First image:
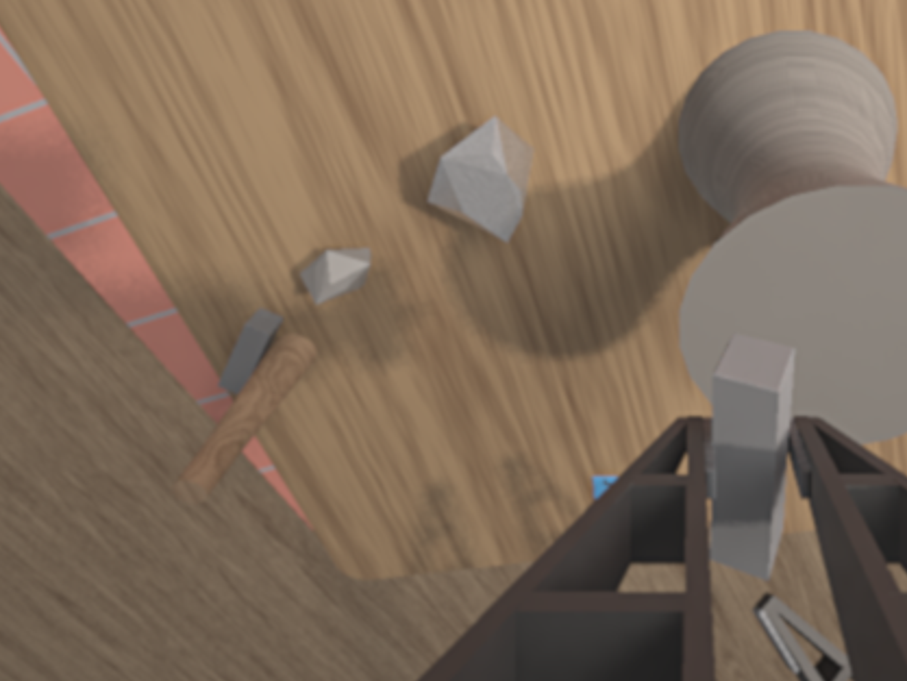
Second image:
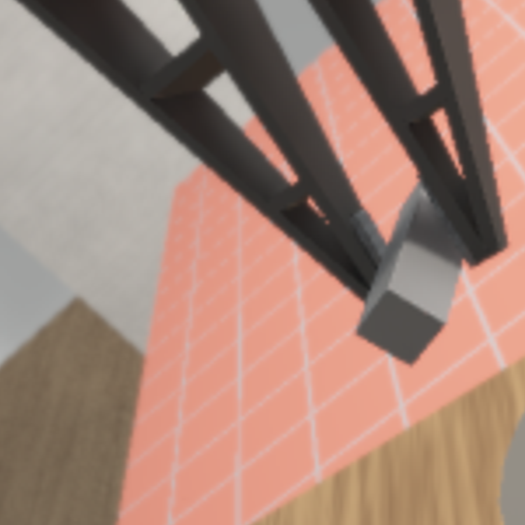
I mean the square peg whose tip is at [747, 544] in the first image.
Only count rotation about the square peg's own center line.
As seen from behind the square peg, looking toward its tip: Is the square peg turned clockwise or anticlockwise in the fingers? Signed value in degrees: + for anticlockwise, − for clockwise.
-21
